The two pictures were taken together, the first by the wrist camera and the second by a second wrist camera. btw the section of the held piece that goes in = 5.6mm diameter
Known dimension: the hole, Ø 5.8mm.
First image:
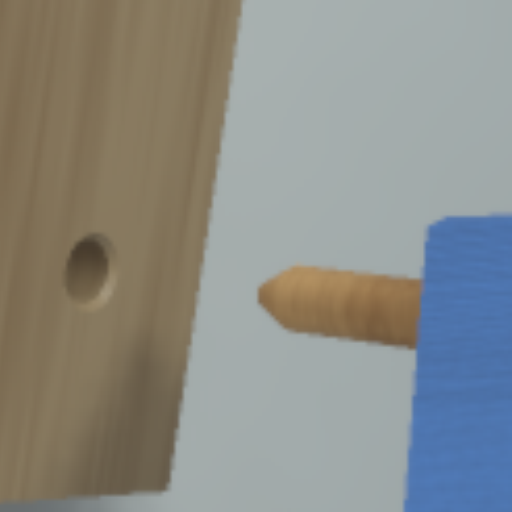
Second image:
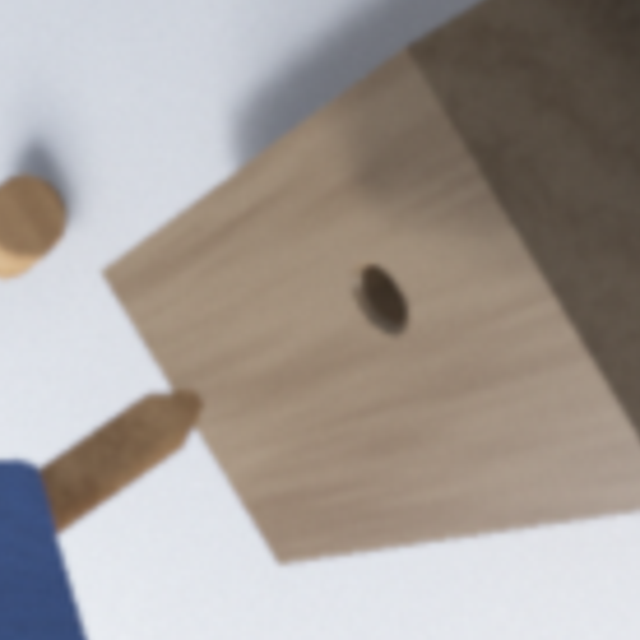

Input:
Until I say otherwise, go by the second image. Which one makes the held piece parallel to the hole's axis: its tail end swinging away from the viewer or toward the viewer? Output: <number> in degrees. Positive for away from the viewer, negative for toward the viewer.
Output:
-3

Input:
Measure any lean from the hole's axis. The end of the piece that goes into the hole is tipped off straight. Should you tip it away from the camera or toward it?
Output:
away

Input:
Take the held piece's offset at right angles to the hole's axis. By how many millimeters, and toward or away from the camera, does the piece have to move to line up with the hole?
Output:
0.8 mm toward the camera.

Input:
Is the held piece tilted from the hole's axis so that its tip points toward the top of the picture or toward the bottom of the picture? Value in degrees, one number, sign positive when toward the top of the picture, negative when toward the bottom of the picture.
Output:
2

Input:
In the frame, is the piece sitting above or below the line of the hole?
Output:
Above

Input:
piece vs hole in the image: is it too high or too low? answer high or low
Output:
high

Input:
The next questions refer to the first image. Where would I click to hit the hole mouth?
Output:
[92, 272]

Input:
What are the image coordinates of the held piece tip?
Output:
[264, 294]

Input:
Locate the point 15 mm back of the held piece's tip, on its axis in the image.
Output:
[411, 313]

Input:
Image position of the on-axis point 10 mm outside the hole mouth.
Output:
[179, 289]

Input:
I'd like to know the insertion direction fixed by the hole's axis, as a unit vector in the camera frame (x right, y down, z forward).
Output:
[-0.83, -0.17, 0.53]

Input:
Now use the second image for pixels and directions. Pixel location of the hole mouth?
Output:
[379, 298]

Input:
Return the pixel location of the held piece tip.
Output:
[196, 398]

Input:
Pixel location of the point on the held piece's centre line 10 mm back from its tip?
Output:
[100, 465]

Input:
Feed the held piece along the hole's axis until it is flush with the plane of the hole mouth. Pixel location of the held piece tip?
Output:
[367, 289]

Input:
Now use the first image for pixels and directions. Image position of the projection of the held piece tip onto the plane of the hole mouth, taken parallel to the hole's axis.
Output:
[101, 263]

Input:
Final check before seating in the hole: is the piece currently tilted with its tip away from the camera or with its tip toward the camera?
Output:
It is tilted with its tip 3° away from the camera.

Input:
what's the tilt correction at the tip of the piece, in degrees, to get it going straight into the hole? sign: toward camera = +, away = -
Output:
+3°
